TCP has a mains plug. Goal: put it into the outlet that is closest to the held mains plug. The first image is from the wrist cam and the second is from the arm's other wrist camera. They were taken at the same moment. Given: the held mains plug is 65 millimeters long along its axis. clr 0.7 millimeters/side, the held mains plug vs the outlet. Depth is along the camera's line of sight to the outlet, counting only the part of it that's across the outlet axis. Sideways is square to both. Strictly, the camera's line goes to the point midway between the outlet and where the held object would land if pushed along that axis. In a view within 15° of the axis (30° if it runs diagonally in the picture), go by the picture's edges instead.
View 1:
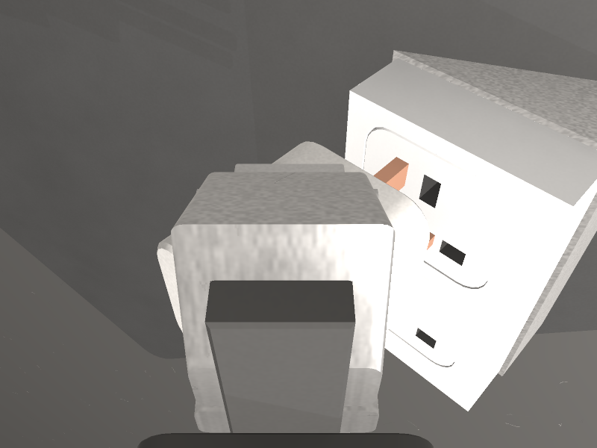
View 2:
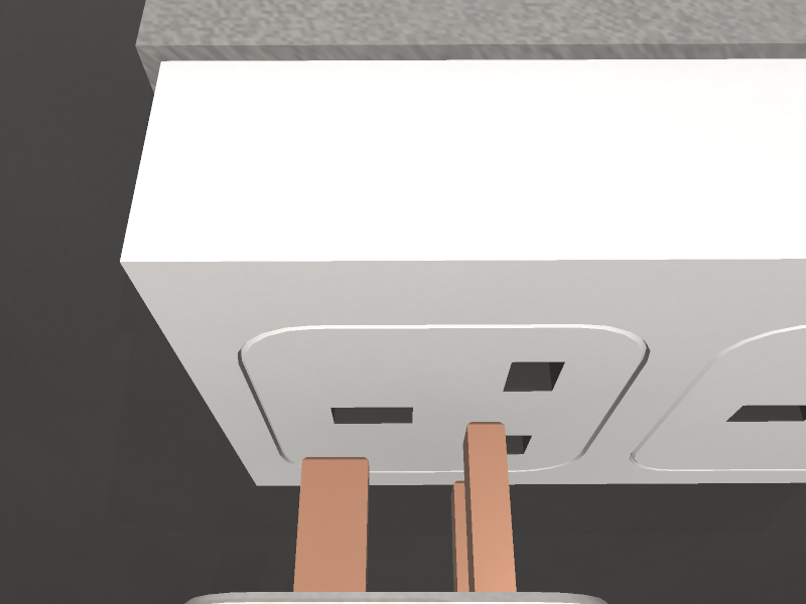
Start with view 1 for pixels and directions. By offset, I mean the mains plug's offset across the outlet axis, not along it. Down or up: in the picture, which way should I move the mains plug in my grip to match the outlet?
down
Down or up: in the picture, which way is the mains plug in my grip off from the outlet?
up
